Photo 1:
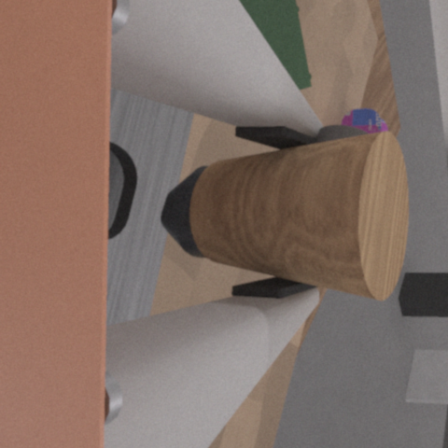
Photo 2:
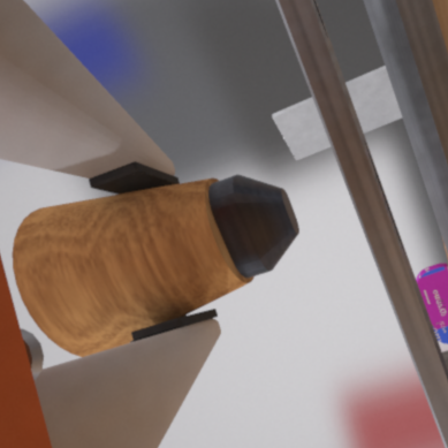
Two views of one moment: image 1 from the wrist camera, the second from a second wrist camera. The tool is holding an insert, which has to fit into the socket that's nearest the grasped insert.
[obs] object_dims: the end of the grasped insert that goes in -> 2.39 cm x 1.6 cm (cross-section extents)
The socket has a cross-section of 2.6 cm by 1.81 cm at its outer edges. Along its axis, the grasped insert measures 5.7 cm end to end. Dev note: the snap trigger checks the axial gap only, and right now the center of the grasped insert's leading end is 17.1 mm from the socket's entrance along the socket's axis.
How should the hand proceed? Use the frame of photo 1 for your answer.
Swing the insert's rear end 2 degrees toward the top of the picture, pivoting on its leading end. Twist it 3 degrees counterclockwise, as seen from its rear end. Shift the insert 0.0057 m toward the top of the picture and 0.0029 m to the near side. Then guide it straight in.

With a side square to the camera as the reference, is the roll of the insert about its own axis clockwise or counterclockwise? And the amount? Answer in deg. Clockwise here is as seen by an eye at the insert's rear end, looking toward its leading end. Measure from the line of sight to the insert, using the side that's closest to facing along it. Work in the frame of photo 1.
20 degrees clockwise

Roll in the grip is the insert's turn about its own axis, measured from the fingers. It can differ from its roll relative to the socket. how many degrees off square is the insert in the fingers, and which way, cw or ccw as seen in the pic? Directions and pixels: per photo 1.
20° cw

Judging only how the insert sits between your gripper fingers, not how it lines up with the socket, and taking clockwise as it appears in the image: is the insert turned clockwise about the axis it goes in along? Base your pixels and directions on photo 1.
Yes

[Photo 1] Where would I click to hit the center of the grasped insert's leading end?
[174, 210]

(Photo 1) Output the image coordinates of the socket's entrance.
[104, 190]

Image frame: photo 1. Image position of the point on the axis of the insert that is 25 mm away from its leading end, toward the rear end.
[262, 212]

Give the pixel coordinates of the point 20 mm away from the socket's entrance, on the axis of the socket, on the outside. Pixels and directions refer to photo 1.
[174, 188]

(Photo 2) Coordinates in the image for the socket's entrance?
[366, 205]

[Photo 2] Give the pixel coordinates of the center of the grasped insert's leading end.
[290, 211]

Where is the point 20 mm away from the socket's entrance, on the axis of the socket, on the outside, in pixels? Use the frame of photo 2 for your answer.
[282, 237]

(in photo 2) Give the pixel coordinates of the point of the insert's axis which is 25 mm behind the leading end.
[194, 243]

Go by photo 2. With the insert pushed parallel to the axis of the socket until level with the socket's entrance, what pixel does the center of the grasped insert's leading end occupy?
[359, 184]

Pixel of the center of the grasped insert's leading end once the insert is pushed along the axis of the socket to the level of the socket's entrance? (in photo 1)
[116, 211]
